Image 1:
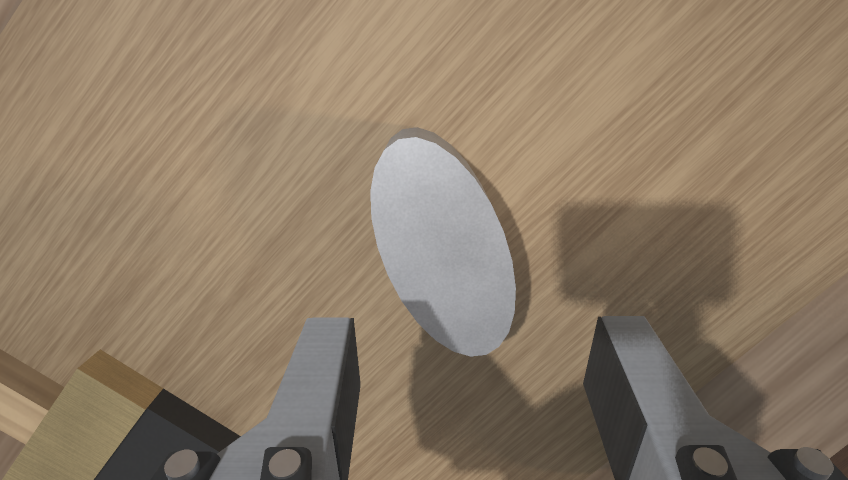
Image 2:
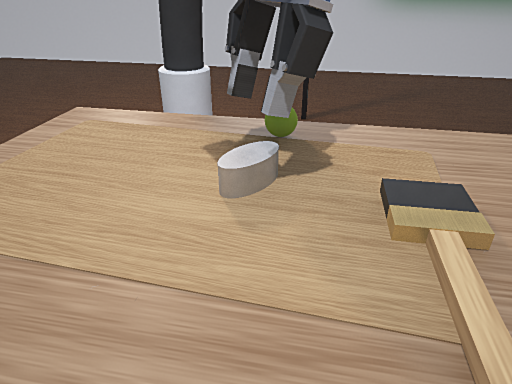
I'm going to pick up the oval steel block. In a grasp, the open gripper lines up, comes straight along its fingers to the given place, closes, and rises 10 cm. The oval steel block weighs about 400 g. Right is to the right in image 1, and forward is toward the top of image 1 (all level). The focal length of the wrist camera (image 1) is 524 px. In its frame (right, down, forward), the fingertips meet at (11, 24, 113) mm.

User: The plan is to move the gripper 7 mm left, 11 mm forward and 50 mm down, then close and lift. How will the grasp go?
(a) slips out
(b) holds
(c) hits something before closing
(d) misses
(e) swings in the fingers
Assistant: b

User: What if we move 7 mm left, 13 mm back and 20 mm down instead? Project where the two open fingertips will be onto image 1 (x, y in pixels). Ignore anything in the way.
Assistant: (342, 358) and (535, 357)
